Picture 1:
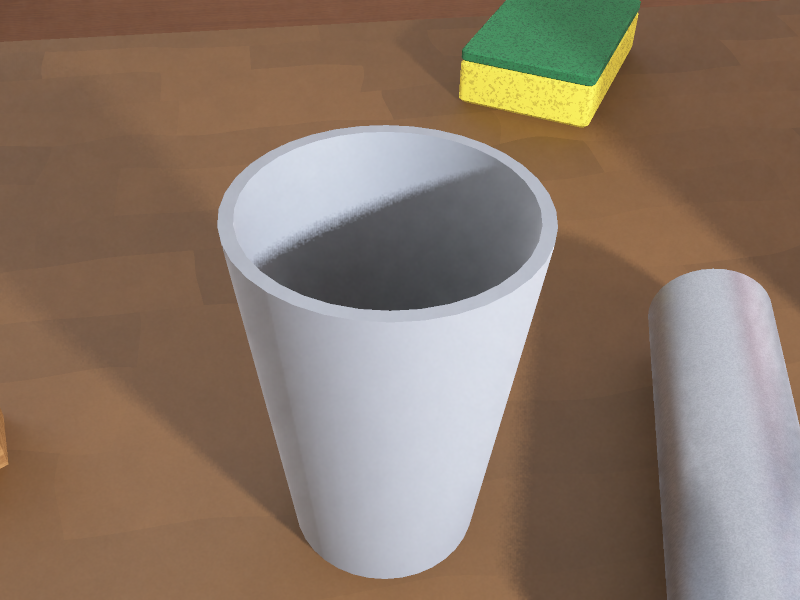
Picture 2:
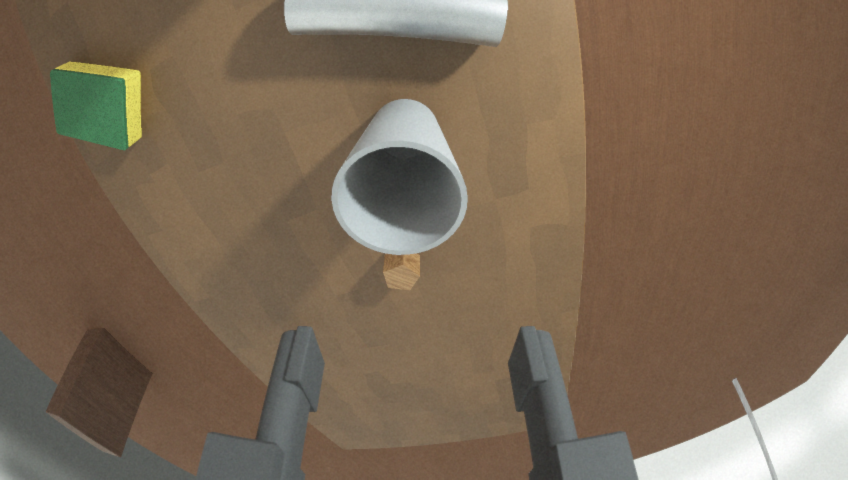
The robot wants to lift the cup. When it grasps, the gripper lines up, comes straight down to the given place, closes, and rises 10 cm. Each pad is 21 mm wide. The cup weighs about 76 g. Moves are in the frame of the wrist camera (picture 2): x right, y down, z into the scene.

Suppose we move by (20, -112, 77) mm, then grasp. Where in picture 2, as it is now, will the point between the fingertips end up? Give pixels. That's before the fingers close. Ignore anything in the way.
(453, 111)

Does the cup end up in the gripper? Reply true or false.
false

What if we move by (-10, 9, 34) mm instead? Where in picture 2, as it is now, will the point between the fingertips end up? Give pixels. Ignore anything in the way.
(395, 346)

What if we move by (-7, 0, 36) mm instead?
(401, 325)

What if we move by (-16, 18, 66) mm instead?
(388, 344)

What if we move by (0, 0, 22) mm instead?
(417, 333)

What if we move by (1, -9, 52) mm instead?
(420, 299)

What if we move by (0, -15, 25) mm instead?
(417, 296)

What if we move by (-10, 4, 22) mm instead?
(393, 341)

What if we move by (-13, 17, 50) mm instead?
(393, 351)
